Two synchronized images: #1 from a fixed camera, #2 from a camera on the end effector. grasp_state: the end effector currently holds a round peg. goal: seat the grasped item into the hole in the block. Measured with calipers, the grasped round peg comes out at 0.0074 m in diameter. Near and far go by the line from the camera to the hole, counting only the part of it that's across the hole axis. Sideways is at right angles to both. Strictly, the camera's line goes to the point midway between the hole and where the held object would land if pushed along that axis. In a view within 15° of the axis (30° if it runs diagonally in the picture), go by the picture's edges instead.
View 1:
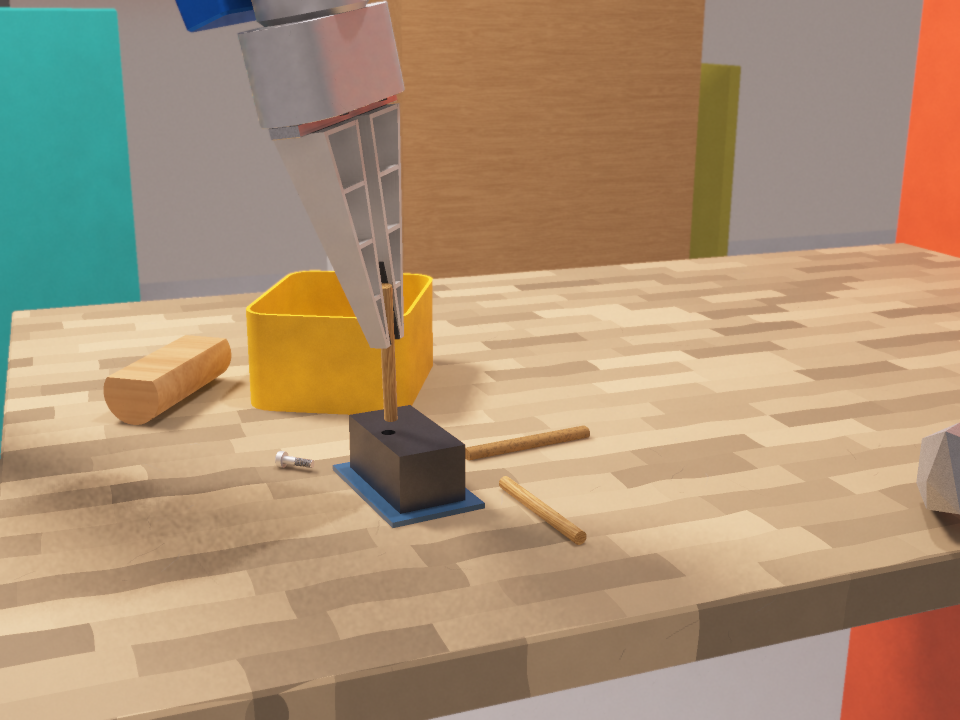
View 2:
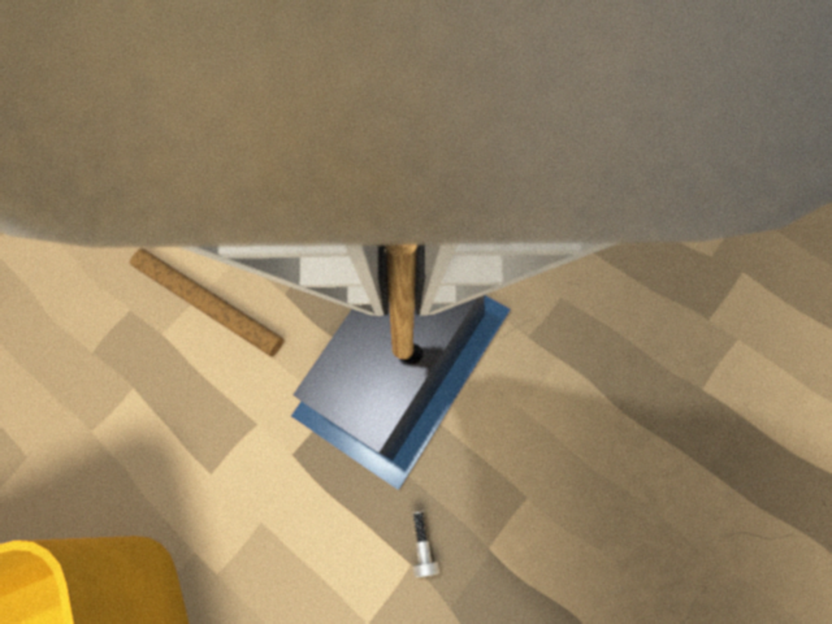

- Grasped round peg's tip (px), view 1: [391, 418]
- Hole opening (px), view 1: [388, 432]
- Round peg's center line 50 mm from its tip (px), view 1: [387, 335]
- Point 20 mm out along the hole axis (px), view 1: [387, 397]
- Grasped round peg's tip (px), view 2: [402, 349]
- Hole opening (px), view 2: [412, 353]
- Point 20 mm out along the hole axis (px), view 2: [405, 338]
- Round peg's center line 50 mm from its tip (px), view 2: [401, 291]
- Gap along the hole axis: 7.1 mm
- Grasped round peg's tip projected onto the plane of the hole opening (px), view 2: [405, 354]
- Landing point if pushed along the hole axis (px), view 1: [391, 430]
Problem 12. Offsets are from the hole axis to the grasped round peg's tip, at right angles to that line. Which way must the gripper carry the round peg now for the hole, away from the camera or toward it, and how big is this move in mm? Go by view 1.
Toward the camera, 2.3 mm.
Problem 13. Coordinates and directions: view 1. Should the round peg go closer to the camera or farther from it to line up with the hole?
Closer
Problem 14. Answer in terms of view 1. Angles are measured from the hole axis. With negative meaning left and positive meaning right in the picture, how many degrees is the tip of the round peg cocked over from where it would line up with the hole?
2°
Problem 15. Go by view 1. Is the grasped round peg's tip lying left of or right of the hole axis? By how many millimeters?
Right, 1.5 mm
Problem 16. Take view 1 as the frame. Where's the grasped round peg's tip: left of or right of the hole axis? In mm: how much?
Right, 1.5 mm
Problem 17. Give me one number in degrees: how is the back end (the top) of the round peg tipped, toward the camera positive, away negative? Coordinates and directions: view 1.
+8°
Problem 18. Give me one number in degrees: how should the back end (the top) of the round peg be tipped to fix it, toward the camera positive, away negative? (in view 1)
-8°
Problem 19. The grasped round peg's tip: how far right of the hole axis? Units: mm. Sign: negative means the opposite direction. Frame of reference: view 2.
-2.5
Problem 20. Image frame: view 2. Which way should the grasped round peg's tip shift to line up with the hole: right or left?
Right
